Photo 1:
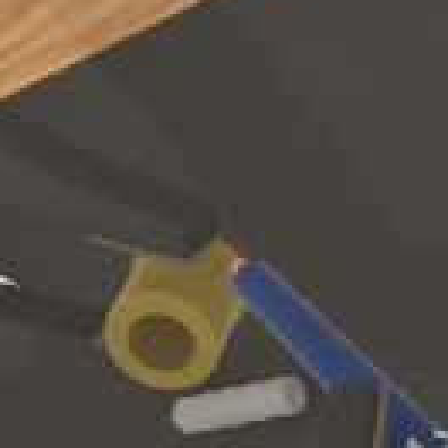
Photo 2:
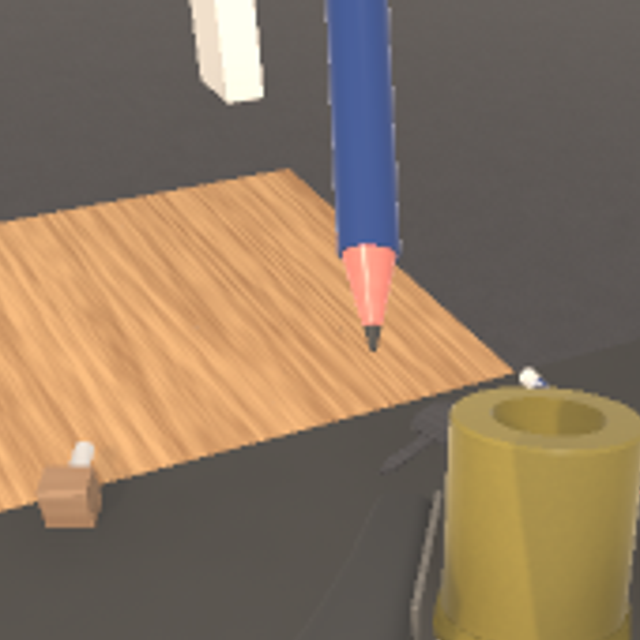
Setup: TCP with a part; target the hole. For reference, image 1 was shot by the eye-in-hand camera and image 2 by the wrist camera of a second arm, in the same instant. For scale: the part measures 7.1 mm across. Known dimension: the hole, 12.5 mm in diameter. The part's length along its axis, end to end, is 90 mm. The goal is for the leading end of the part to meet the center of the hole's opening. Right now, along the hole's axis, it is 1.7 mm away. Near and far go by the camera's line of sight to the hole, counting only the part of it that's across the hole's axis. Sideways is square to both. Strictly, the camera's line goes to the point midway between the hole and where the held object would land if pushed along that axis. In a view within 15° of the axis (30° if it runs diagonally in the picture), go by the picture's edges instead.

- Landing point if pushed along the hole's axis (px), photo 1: [233, 254]
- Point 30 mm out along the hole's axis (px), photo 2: [573, 111]
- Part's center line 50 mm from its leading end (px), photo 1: [352, 379]
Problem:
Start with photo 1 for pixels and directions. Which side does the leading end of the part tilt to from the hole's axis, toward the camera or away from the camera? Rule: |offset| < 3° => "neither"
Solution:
Away
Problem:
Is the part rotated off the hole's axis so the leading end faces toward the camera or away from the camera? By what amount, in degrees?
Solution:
Away, 19°
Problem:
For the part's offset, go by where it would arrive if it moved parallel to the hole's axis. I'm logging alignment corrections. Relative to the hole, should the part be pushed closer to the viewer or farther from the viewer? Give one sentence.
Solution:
It should be pushed farther from the viewer.
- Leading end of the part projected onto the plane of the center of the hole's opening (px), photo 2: [373, 365]
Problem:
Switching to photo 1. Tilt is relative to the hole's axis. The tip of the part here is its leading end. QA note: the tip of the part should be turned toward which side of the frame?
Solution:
Right
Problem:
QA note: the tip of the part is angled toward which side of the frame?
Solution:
Left
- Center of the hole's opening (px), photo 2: [549, 415]
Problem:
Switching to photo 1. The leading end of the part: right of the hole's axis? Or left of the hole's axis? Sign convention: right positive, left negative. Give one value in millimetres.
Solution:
4.5
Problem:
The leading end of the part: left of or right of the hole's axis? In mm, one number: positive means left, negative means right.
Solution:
-4.5
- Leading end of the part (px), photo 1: [231, 258]
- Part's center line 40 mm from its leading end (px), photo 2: [357, 11]
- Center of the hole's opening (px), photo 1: [161, 343]
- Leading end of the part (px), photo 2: [373, 350]
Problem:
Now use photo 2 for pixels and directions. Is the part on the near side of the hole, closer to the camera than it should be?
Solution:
No
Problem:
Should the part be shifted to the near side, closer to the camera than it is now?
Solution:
Yes
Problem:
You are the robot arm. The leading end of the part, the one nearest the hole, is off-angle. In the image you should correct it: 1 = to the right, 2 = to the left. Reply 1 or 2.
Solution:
2
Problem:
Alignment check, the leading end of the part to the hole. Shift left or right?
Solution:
Right
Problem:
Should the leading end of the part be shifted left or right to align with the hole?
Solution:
Right
